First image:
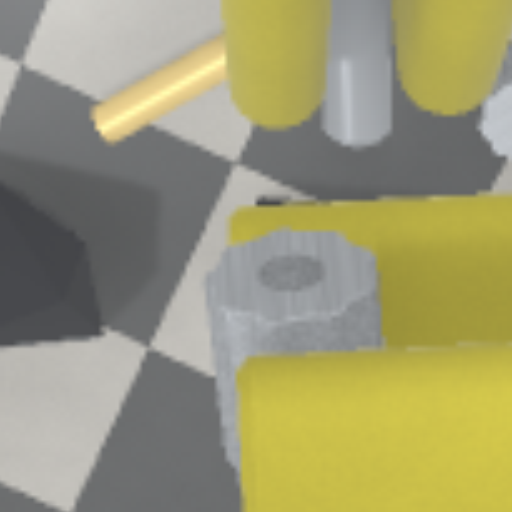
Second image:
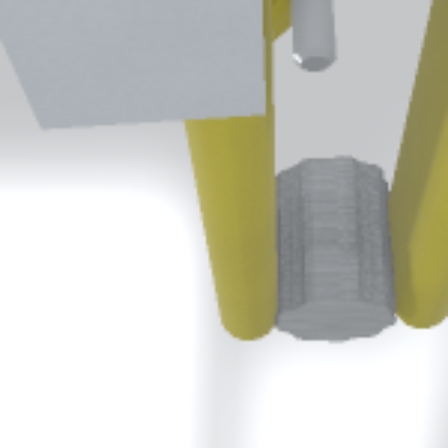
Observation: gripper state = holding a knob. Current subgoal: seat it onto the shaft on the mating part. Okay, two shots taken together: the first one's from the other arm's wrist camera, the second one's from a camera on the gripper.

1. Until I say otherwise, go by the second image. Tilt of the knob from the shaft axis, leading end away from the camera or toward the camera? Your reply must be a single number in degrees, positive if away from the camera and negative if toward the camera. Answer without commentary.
2
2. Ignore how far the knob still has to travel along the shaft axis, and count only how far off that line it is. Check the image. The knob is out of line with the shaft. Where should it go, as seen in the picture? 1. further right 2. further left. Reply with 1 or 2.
2
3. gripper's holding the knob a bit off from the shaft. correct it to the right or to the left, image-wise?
to the left
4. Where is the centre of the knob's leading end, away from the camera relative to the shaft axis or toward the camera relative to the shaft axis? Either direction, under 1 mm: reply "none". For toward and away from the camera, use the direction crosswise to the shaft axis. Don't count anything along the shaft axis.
away
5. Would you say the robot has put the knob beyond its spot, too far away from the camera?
Yes
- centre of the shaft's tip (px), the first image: [358, 135]
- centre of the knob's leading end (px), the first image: [291, 272]
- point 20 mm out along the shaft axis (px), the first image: [366, 310]
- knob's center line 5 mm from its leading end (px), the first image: [295, 314]
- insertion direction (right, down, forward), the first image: [-0.09, -0.87, -0.49]
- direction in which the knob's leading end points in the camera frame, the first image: [-0.12, -0.88, -0.47]
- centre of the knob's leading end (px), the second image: [329, 182]
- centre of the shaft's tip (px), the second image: [315, 64]
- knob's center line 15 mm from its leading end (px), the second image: [333, 275]
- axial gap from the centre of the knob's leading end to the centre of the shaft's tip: 15.8 mm
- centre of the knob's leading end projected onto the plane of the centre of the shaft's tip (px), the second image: [323, 88]
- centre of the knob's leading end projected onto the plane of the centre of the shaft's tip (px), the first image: [282, 133]
